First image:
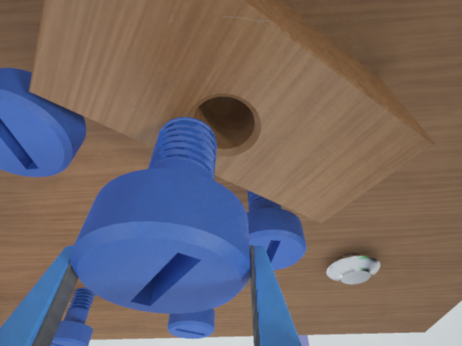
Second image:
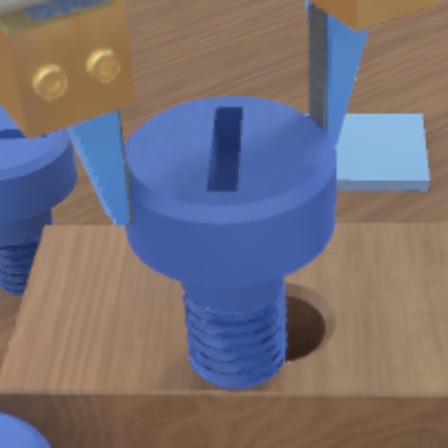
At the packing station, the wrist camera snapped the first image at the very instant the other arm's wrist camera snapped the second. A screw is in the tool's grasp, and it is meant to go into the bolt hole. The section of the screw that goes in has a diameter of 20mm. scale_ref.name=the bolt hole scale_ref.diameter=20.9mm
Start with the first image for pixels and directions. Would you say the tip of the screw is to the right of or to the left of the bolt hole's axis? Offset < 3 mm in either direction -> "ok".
Left
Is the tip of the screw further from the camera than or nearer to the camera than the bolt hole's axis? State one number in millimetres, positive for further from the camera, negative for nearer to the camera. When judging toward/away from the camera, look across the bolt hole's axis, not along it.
6.7
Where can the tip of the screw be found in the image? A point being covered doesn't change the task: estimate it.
(188, 140)
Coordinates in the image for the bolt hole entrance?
(223, 128)
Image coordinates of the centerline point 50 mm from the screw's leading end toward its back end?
(162, 281)
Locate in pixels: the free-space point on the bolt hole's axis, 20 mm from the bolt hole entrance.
(222, 169)
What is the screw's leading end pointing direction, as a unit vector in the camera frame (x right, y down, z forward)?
[0.00, -0.69, 0.73]
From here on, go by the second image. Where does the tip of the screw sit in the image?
(237, 355)
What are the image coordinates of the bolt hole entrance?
(275, 320)
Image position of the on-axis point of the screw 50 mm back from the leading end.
(226, 148)
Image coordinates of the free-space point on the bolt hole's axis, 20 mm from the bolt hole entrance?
(274, 246)
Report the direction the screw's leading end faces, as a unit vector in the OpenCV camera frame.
[0.06, 0.77, 0.63]
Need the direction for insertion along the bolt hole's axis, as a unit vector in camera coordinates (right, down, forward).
[0.06, 0.77, 0.63]
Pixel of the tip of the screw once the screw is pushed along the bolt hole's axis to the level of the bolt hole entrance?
(237, 356)
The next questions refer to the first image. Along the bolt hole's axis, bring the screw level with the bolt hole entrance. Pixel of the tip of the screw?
(188, 140)
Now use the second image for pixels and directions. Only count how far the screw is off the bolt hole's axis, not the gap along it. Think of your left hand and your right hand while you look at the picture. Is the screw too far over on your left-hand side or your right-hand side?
It's too far over on the left-hand side.
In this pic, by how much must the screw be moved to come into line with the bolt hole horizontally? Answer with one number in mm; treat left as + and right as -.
-8.2 mm
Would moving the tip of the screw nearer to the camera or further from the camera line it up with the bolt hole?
Further
